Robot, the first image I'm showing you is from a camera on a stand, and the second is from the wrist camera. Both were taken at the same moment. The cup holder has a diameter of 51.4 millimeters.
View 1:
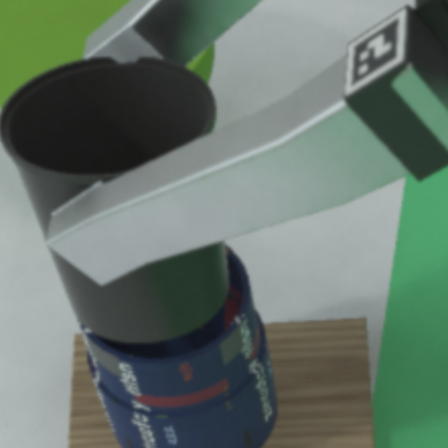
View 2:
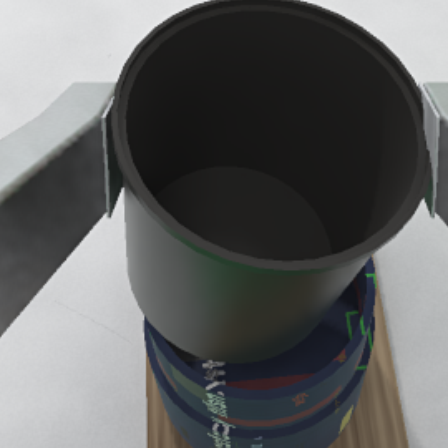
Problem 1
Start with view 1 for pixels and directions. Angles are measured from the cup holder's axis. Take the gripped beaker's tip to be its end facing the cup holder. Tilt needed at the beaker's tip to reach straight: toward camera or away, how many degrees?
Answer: Away, 10°
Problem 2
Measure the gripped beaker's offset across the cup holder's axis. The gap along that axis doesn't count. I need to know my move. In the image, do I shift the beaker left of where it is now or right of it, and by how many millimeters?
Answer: Right of it, 3.4 mm
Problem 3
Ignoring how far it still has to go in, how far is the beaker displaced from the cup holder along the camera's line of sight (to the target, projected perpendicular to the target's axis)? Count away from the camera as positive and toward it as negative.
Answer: -4.9 mm
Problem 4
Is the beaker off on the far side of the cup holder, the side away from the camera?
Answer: No
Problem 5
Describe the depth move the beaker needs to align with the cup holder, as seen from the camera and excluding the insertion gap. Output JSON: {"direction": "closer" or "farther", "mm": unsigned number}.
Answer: {"direction": "farther", "mm": 4.9}
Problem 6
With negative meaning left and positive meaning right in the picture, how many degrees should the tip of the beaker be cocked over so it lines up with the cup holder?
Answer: 2°
